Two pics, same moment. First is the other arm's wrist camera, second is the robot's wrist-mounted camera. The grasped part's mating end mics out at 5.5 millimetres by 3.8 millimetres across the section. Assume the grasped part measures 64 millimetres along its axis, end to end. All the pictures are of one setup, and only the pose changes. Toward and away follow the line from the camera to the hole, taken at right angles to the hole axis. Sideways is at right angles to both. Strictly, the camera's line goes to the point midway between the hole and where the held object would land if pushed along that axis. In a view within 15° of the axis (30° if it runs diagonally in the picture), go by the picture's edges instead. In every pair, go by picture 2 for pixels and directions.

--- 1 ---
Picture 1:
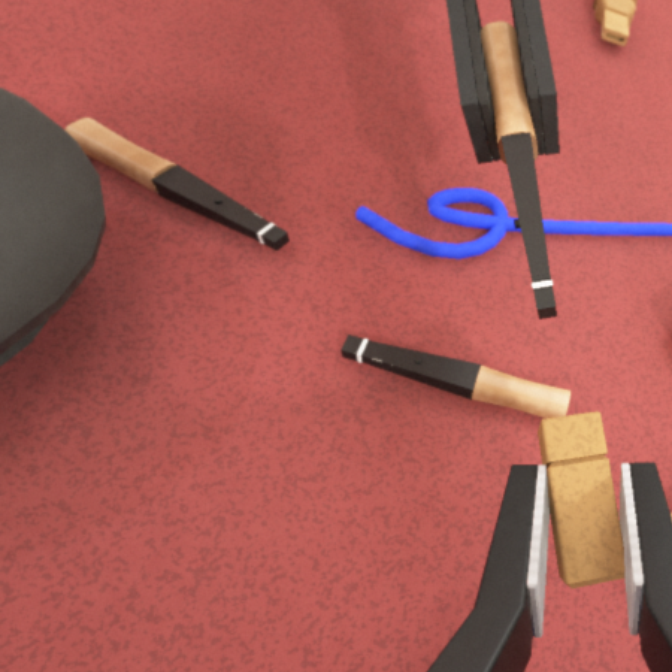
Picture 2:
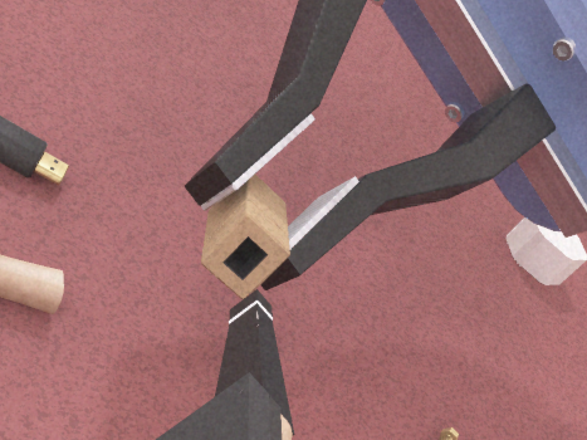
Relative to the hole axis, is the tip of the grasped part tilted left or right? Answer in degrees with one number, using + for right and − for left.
-0.1

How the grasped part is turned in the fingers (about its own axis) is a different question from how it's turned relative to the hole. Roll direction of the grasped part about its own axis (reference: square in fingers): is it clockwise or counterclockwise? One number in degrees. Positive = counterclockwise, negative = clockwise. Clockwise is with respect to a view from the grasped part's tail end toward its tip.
0.0

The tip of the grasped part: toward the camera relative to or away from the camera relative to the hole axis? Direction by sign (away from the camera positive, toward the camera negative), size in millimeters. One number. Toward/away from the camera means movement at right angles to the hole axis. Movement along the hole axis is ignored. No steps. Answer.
-0.4

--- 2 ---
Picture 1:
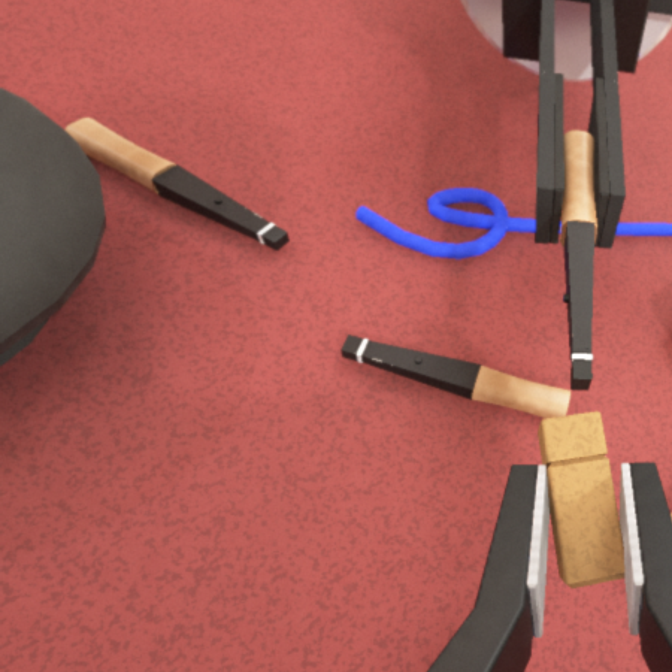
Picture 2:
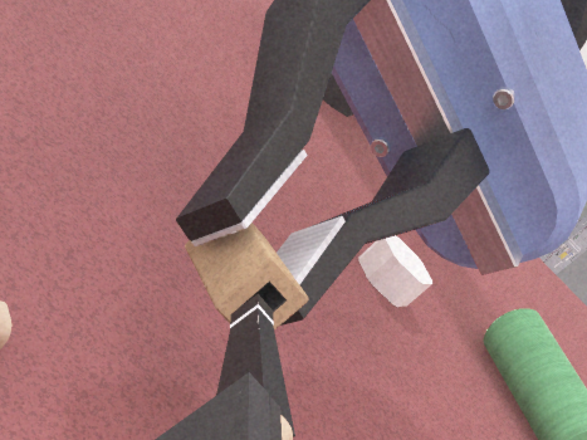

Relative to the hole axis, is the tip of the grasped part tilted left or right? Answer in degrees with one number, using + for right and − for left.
12.0

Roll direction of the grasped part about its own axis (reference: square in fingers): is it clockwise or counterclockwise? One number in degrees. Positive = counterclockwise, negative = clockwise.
0.0

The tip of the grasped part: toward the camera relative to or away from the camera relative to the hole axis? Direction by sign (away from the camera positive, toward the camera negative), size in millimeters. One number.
-3.8

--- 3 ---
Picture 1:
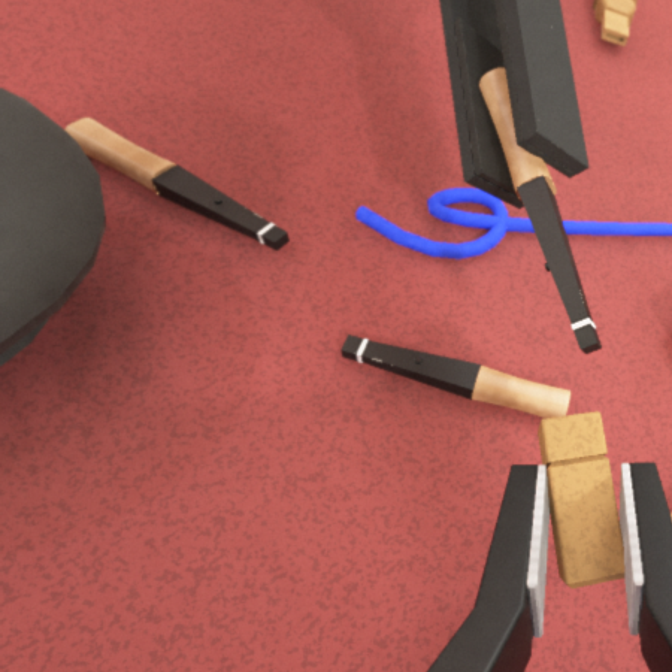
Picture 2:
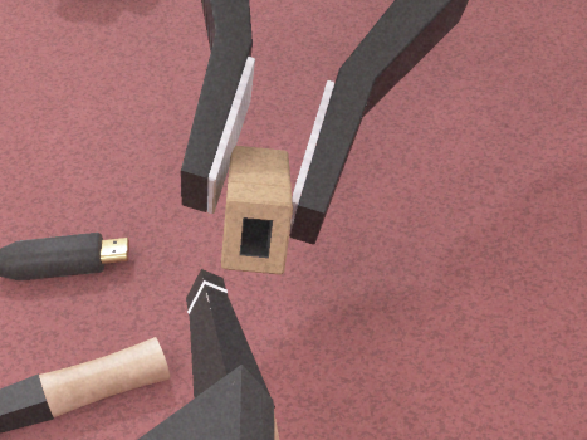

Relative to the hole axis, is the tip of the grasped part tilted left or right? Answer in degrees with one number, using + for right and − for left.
-9.0

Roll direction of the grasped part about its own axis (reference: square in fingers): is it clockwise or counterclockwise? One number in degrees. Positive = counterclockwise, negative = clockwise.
23.6

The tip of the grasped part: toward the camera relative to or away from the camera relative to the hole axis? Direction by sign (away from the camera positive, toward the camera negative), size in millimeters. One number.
2.6
